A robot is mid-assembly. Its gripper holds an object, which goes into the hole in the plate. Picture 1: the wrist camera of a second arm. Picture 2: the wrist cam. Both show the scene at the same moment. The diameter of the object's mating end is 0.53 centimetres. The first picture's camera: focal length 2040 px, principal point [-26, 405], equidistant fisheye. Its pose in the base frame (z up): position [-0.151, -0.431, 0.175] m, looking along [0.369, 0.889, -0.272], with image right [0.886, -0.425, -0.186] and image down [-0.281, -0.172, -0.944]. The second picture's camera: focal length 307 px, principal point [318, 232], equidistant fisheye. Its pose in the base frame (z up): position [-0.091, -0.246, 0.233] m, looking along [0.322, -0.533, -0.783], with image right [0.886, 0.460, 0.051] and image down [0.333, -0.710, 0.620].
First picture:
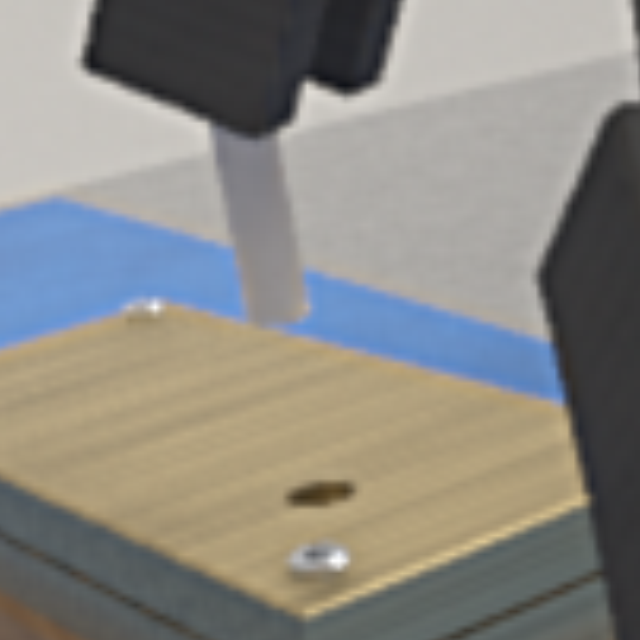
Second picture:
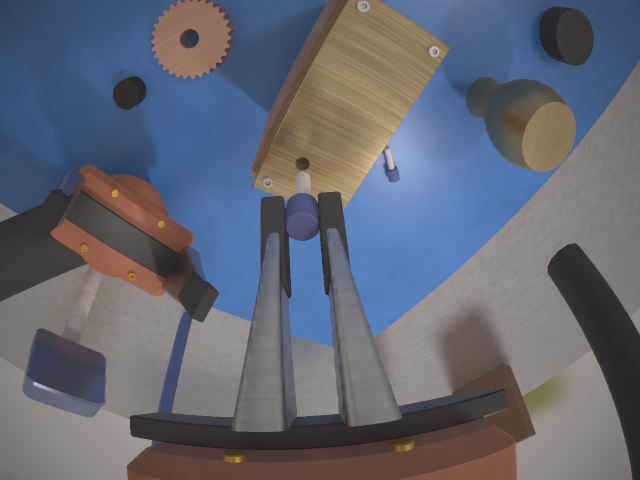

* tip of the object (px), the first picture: [278, 318]
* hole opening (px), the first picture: [320, 494]
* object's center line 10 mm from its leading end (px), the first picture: [256, 200]
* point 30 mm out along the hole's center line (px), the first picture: [267, 140]
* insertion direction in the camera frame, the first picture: [0.19, 0.94, 0.27]
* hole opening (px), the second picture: [302, 163]
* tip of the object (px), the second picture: [303, 177]
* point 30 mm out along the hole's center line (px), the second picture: [303, 203]
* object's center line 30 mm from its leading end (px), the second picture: [302, 225]
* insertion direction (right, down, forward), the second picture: [-0.05, -0.62, 0.78]
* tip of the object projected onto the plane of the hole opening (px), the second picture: [302, 160]
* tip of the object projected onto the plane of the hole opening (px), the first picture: [304, 492]
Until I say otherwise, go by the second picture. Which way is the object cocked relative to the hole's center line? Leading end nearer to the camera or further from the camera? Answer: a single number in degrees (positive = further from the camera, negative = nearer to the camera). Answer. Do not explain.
1
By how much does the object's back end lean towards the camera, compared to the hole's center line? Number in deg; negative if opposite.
1
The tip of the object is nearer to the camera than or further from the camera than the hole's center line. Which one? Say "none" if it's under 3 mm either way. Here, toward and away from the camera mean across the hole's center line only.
none
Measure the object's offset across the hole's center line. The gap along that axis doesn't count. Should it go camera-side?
No.
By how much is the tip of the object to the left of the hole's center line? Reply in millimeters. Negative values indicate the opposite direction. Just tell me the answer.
0
